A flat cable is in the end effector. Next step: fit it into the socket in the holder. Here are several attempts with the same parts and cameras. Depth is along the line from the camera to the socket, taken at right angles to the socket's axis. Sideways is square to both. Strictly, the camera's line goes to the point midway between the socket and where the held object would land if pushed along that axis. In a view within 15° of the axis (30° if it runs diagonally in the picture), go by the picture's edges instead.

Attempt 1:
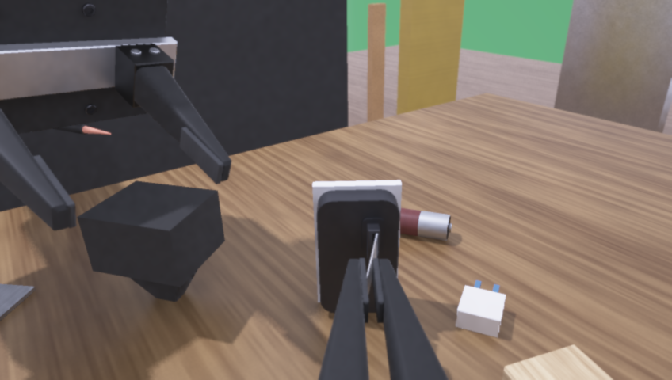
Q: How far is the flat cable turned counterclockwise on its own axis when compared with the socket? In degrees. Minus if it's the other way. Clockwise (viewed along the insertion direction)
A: 2
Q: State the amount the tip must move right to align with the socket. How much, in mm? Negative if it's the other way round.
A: -1
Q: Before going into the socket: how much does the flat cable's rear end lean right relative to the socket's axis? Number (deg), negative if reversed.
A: -14
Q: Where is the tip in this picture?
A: (377, 242)

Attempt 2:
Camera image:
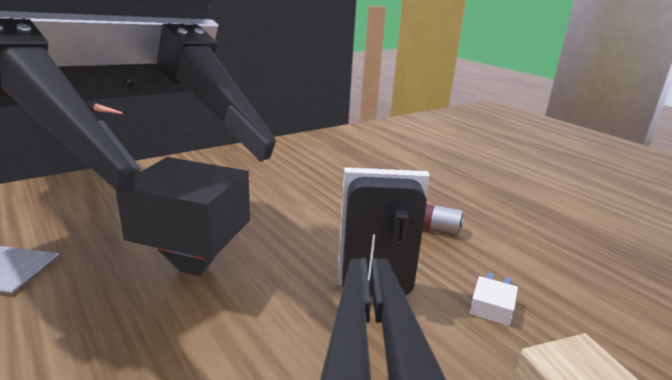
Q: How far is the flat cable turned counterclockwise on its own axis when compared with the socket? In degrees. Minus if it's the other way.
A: 1
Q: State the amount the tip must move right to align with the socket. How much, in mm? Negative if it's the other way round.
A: 12
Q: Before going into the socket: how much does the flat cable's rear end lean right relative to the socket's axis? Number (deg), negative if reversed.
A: -9
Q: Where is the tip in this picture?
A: (373, 244)

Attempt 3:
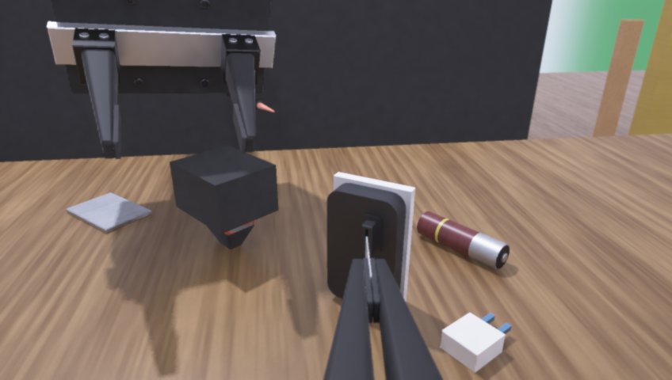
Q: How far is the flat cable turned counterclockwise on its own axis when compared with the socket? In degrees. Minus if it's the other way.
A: 0
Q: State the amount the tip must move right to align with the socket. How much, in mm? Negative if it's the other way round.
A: -2
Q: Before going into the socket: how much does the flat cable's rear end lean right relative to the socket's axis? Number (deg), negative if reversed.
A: 23
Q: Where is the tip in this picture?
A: (366, 247)

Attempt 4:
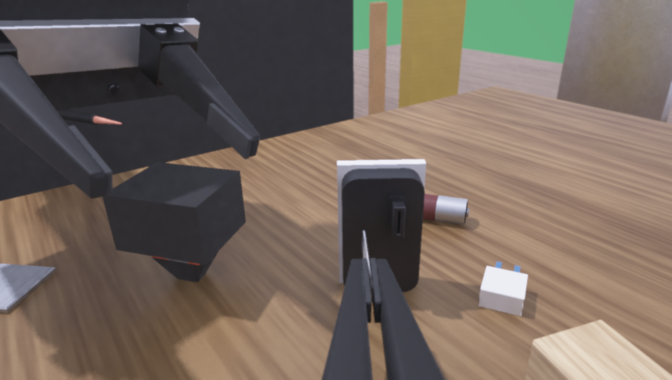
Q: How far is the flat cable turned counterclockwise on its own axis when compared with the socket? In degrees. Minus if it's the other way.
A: -1
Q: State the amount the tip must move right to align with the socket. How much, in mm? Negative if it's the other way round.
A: 14
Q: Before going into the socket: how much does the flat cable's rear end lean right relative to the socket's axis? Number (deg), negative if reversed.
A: 0
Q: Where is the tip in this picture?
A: (363, 239)

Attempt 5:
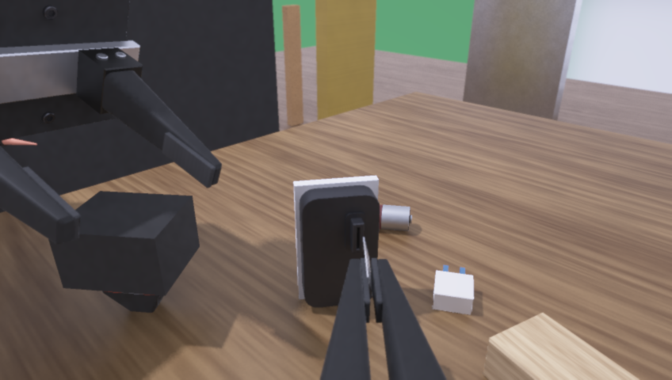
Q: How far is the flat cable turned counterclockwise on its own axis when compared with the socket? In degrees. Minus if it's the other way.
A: 13
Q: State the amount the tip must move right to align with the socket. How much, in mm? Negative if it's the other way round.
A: -1
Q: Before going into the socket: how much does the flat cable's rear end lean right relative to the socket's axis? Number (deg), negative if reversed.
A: -9
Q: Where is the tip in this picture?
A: (366, 247)

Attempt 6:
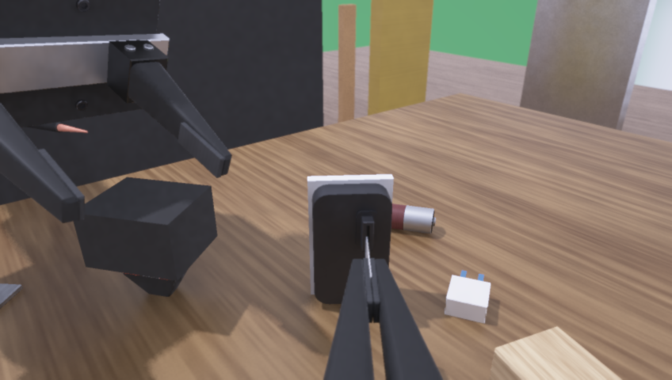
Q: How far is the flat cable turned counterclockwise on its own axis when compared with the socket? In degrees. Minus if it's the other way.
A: 0
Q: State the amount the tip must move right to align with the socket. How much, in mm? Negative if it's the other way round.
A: 2
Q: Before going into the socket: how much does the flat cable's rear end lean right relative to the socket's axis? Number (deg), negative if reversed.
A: -3
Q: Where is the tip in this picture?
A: (366, 247)
